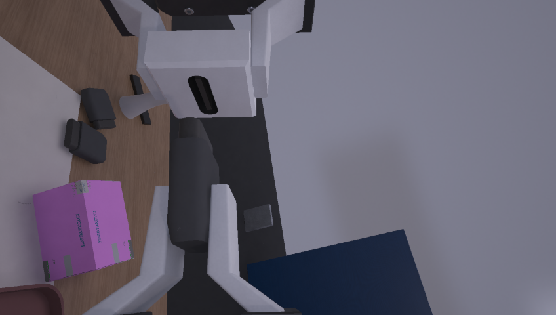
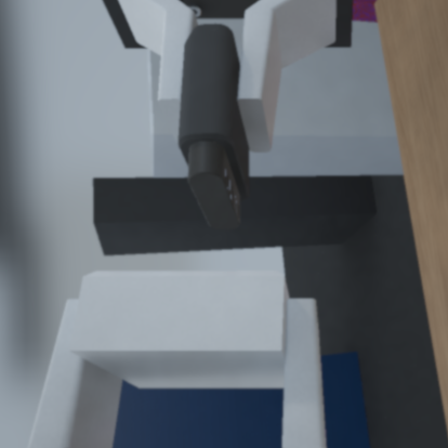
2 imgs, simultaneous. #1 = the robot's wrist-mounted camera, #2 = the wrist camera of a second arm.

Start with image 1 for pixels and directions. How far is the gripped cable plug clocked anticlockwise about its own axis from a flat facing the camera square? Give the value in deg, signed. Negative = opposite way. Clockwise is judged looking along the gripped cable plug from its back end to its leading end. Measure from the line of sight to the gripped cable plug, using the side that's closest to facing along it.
13
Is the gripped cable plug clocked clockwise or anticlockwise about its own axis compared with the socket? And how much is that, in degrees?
0°
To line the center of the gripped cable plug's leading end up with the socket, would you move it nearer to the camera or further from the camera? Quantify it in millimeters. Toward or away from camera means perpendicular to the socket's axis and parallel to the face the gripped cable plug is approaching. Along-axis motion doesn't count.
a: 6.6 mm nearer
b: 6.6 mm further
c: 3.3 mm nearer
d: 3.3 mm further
b
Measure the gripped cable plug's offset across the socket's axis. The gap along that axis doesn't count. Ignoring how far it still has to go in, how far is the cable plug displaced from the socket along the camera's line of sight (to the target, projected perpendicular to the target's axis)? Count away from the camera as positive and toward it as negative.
-6.6 mm
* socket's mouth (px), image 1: [204, 97]
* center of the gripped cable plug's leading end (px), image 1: [197, 135]
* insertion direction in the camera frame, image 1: [-0.02, -0.93, 0.37]
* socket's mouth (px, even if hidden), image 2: [213, 301]
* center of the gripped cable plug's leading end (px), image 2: [215, 204]
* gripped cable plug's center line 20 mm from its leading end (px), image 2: [218, 132]
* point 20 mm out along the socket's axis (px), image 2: [220, 222]
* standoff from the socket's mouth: 21.4 mm
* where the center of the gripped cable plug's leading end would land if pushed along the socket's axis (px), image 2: [207, 292]
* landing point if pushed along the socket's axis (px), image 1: [200, 88]
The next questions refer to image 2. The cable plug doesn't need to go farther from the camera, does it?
Yes, it does.
